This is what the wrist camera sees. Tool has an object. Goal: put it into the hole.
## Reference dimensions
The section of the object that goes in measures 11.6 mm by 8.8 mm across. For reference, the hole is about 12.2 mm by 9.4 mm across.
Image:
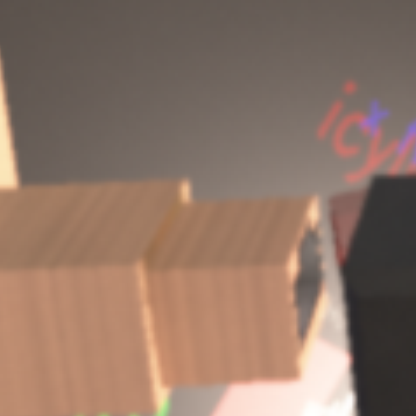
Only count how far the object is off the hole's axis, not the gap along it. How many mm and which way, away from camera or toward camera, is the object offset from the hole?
11 mm toward the camera.
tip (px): (338, 250)
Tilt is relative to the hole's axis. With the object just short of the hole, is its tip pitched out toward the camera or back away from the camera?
Out toward the camera
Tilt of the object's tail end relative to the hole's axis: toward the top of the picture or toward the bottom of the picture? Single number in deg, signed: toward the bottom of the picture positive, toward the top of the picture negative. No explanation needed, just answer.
-11
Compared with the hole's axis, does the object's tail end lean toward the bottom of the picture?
no
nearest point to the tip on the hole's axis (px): (355, 283)
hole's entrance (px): (308, 285)
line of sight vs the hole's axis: 78°
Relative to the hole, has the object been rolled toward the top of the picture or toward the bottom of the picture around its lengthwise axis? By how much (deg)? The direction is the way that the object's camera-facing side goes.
0°
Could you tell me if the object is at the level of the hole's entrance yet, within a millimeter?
no
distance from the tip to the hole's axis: 11 mm
